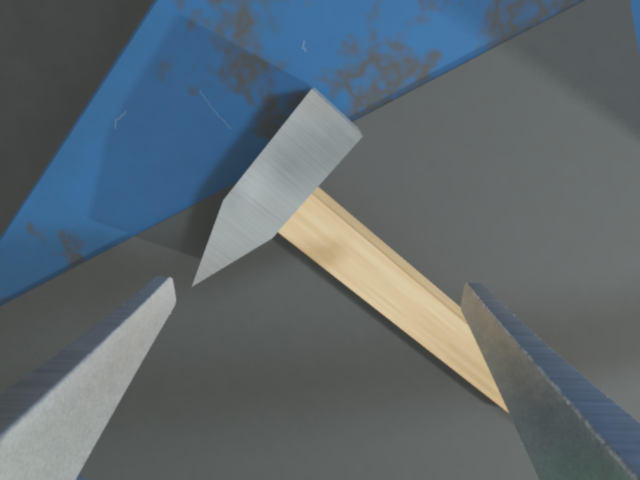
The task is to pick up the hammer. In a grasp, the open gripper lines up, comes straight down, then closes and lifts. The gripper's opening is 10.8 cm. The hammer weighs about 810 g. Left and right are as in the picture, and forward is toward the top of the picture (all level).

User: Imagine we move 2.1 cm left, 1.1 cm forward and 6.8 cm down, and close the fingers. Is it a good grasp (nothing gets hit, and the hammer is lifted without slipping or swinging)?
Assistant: No.

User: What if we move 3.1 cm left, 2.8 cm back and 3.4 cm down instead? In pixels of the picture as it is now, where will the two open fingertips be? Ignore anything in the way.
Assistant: (146, 302) and (366, 306)

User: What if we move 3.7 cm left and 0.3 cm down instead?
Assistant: (84, 283) and (362, 289)
